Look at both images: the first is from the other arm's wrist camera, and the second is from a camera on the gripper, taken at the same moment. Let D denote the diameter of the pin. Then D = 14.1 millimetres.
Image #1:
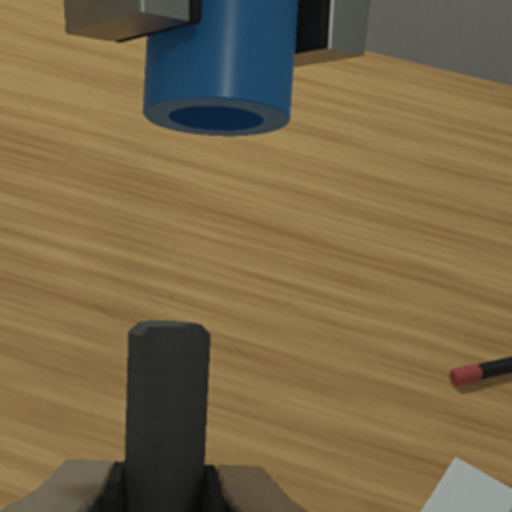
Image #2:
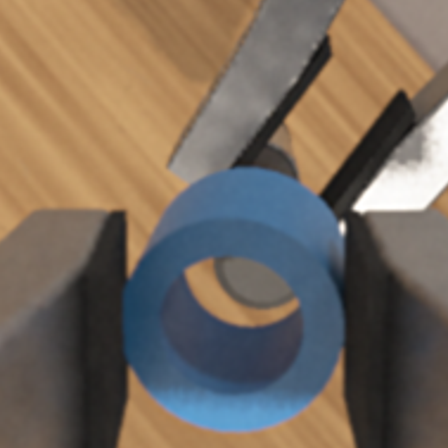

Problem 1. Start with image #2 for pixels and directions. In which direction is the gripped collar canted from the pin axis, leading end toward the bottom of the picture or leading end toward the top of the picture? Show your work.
Leading end at [248, 264]
20 mm back along its center line: [230, 326]
If it were straight, that would be at [250, 306]
The difference has a component of 20.3 px toward the bottom of the picture
At about 9.49 px/mm, that's 20.3 / 9.49 = 2.1 mm
Its back end leans asin(2.1 / 20) = 6° that way, so its leading end points toward the top of the picture
Answer: Up

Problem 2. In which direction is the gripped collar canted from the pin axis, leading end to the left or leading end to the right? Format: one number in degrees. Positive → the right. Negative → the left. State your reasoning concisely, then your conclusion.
Leading end at [248, 264]
20 mm back along its center line: [230, 326]
If it were straight, that would be at [250, 306]
The difference has a component of 19.7 px to the left
At about 9.66 px/mm, that's 19.7 / 9.66 = 2.0 mm
Its back end leans asin(2.0 / 20) = 6° that way, so its leading end points to the right
Answer: 6

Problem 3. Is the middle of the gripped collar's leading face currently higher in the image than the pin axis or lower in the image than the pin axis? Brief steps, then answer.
Leading end at [248, 264], pin at [263, 262]
Gap along the axis ≈ 33.2 mm
Pushed straight on, it lands at [246, 212]
Its miss has a component of 50.4 px toward the top of the picture
Scale that way ≈ 7.1 px/mm
Offset = 50.4 / 7.1 = 7.1 mm
Answer: Higher
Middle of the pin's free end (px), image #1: [169, 324]
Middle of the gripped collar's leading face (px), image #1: [216, 118]
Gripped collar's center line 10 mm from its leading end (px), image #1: [219, 54]
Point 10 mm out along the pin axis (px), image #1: [172, 264]
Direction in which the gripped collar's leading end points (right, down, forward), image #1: [-0.06, 1.00, 0.05]
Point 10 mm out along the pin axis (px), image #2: [264, 279]
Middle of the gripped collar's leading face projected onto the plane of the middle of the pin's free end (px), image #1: [206, 328]

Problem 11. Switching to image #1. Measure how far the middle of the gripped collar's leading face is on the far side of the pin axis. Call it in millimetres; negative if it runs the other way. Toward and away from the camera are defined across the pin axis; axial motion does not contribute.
-4.2

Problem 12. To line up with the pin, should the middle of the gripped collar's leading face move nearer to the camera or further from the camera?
Further
